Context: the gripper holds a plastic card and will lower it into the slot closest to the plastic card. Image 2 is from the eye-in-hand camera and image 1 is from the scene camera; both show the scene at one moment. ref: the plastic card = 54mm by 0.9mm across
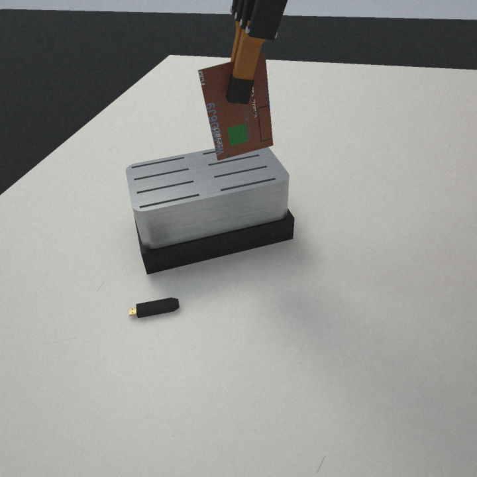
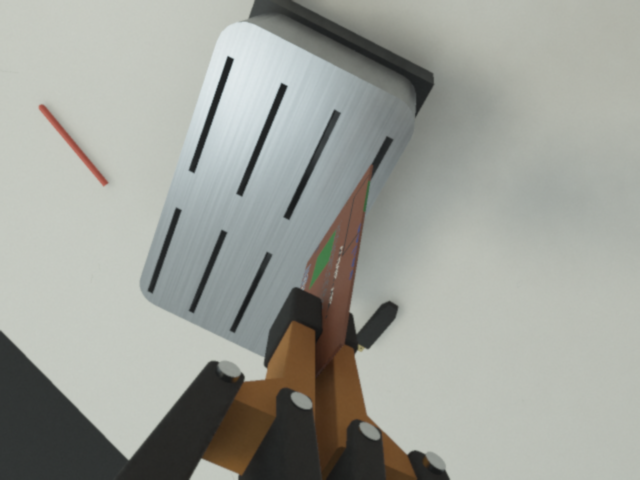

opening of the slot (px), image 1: (248, 184)
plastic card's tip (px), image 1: (245, 153)
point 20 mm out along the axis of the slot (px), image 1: (247, 166)
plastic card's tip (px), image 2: (337, 217)
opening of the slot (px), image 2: (359, 192)
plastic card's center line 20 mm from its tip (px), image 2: (330, 248)
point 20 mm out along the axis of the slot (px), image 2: (354, 211)
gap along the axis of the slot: 31 mm
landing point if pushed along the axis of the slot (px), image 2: (347, 187)
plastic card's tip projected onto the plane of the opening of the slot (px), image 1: (246, 181)

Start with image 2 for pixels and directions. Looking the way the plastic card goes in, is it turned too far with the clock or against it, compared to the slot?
With it

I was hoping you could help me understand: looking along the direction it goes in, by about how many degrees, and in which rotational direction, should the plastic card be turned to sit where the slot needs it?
3° counterclockwise

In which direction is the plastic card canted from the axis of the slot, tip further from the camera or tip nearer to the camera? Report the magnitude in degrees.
nearer, 8°

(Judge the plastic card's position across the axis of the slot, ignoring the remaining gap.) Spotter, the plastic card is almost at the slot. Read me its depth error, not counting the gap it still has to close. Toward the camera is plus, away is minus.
+1 mm

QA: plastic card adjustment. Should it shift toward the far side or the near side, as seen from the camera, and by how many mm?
Far side, 1 mm

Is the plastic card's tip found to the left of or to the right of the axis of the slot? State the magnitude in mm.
left, 6 mm

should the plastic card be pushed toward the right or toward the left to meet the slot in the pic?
toward the right

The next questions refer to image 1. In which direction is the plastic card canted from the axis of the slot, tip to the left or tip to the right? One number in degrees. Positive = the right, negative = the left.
+6

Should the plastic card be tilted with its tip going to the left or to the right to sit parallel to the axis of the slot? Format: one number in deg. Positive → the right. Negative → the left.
-6
